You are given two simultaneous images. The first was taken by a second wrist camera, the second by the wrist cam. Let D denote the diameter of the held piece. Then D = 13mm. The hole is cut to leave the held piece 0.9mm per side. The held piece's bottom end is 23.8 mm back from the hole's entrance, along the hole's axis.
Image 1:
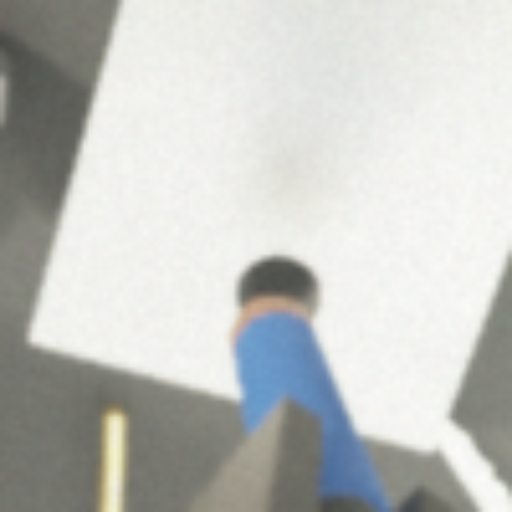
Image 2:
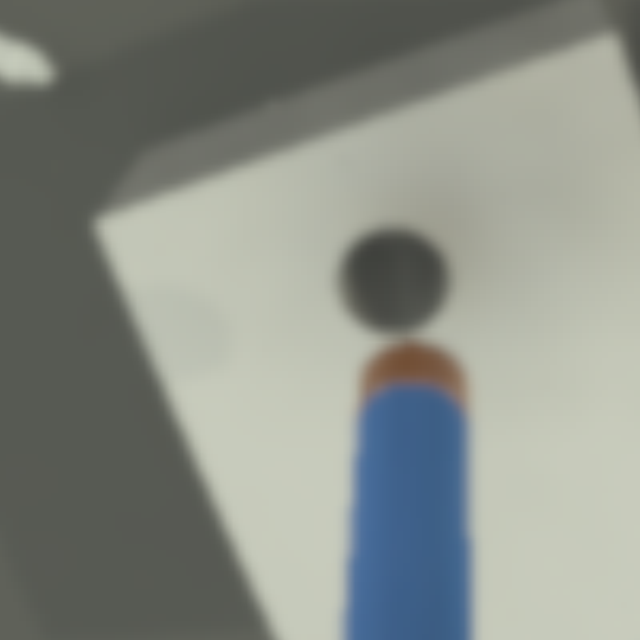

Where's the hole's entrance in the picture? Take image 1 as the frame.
(278, 294)

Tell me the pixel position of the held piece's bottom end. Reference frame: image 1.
(271, 336)

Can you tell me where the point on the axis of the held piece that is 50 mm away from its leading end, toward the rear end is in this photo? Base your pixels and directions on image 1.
(310, 461)

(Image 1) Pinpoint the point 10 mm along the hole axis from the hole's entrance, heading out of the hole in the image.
(275, 325)

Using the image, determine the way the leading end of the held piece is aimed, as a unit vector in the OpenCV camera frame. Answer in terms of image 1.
[-0.15, -0.09, 0.99]

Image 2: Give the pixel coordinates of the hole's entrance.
(393, 282)

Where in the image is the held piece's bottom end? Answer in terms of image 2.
(413, 381)

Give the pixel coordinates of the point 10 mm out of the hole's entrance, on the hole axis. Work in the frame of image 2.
(390, 305)

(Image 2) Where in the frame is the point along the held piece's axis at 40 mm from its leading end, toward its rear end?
(408, 613)

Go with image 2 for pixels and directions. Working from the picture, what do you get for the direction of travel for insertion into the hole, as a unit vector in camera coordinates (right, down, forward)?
[0.01, -0.25, 0.97]

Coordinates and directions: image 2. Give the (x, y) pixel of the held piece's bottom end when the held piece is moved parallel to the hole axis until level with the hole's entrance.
(418, 317)

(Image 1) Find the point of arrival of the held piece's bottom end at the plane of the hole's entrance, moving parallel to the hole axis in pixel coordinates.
(280, 263)

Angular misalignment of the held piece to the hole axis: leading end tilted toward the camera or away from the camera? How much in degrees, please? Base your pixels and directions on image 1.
Away, 14°

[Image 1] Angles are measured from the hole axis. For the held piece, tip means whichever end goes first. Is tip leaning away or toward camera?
away

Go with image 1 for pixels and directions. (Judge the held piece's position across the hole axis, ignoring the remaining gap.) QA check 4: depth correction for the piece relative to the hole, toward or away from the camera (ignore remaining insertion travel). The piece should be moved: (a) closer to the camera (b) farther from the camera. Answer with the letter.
b
